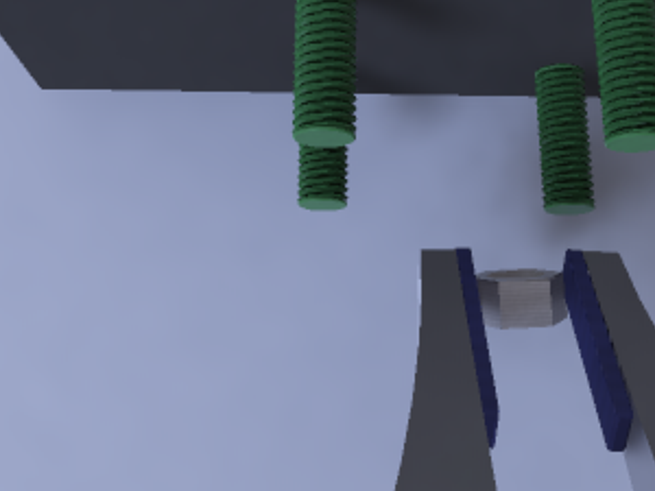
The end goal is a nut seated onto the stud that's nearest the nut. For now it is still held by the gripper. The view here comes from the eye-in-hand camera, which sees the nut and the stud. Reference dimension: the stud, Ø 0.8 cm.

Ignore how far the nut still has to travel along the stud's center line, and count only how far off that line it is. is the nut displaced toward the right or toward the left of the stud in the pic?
toward the left
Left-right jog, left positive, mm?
-9 mm
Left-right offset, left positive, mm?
9 mm
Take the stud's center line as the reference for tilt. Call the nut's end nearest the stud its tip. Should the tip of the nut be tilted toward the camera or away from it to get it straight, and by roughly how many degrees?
Away from the camera, 17.0°
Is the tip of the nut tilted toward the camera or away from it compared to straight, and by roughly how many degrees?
Toward the camera, 17.0°
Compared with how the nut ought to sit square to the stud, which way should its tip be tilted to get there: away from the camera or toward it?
Away from the camera
